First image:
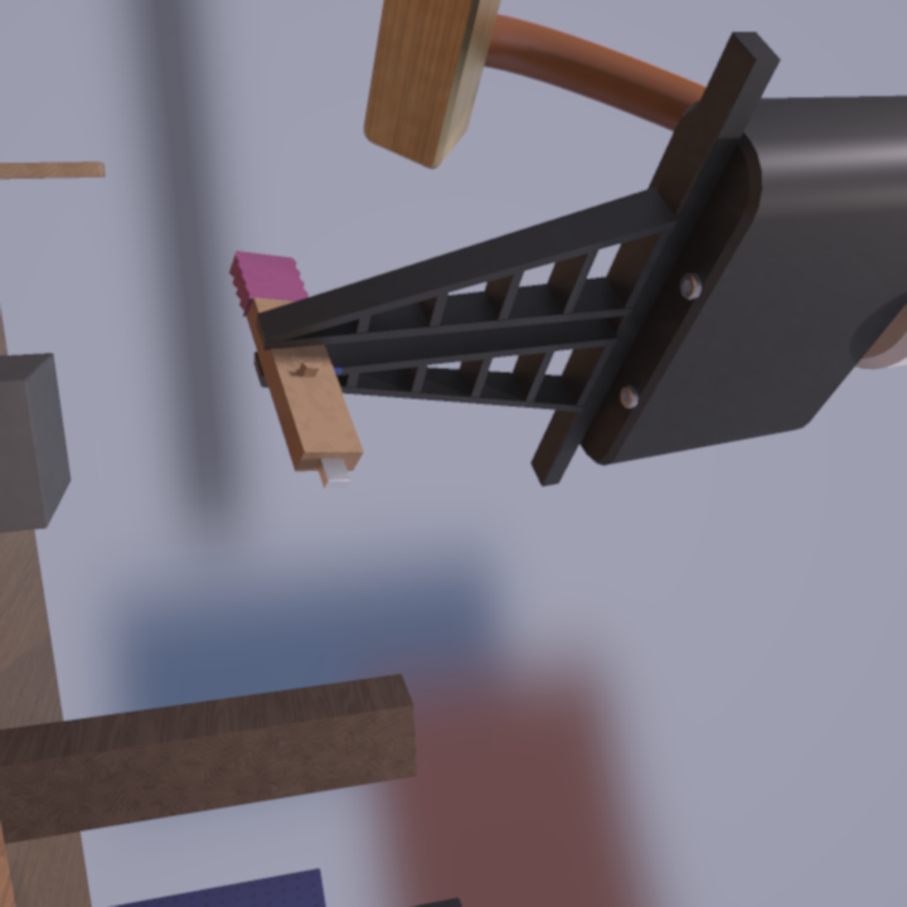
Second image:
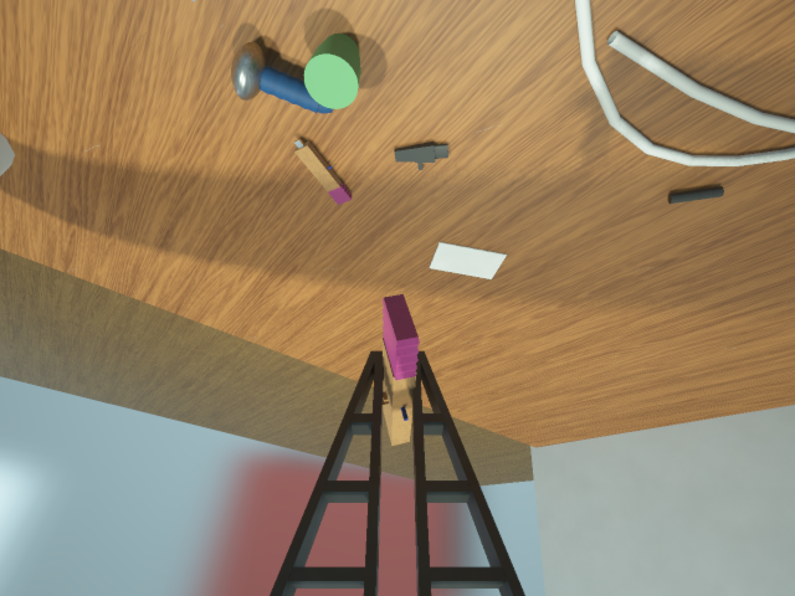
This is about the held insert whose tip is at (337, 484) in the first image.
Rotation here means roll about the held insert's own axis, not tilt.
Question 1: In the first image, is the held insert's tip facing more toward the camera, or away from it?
toward
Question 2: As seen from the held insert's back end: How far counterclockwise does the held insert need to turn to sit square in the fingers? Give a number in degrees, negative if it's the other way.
-14
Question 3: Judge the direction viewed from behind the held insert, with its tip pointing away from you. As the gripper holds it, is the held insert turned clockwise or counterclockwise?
counterclockwise
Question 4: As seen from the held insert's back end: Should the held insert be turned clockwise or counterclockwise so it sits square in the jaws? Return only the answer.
clockwise
